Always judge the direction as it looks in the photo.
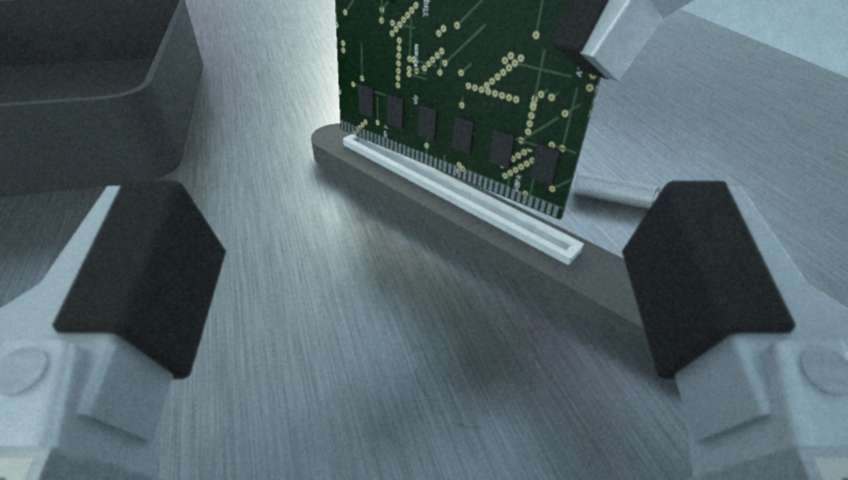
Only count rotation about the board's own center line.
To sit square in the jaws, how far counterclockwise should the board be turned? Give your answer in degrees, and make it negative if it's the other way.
-14
